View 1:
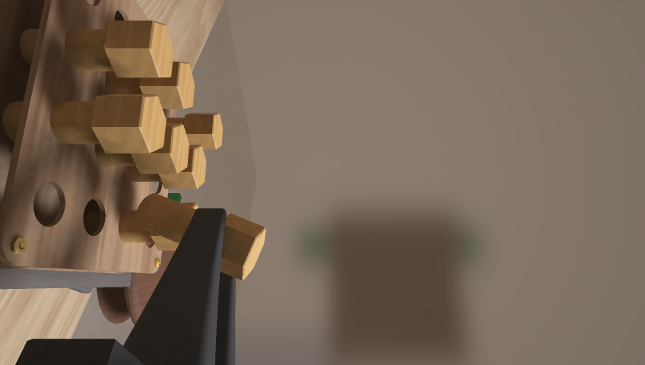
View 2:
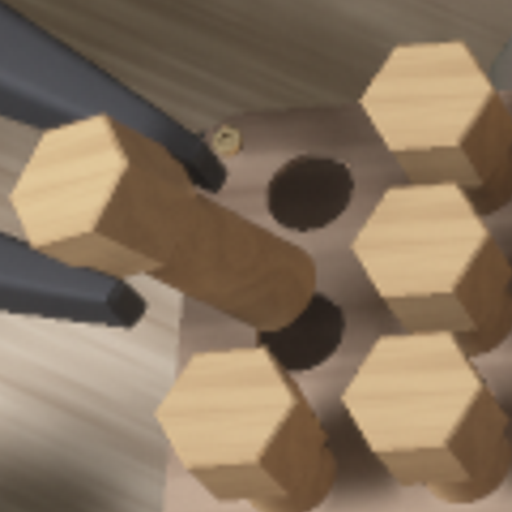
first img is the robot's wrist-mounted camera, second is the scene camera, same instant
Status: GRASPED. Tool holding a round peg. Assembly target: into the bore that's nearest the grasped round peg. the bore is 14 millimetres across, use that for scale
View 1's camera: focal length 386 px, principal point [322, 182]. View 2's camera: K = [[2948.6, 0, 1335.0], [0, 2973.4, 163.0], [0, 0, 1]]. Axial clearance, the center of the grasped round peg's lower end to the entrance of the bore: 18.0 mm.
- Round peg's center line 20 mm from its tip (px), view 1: [194, 228]
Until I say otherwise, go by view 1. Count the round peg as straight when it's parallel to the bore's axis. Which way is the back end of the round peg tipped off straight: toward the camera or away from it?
The back end is tipped toward the camera.
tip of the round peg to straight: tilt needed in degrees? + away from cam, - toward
-4°
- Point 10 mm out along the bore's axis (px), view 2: [279, 305]
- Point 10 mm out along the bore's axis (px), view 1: [122, 217]
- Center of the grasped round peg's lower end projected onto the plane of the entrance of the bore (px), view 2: [319, 336]
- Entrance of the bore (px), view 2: [300, 330]
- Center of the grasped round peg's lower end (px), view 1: [146, 209]
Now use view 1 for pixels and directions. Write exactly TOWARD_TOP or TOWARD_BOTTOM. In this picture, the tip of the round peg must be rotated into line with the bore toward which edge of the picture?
TOWARD_BOTTOM
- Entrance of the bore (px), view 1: [94, 217]
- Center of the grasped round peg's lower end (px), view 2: [283, 290]
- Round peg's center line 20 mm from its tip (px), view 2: [190, 243]
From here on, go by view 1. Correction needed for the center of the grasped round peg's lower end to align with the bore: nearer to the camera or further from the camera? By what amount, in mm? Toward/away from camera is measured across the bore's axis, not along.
1.8 mm nearer
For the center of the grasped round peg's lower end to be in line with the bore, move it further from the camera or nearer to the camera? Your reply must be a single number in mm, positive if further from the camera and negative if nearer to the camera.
-1.8
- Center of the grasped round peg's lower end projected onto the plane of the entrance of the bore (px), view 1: [98, 209]
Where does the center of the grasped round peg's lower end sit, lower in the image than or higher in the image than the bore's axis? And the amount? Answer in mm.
2.9 mm higher
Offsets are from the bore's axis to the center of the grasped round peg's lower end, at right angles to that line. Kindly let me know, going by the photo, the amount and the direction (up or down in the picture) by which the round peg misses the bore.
Up, 2.9 mm
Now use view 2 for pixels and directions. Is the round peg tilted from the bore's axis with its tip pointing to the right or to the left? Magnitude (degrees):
22° right
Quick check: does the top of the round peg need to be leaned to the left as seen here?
No.
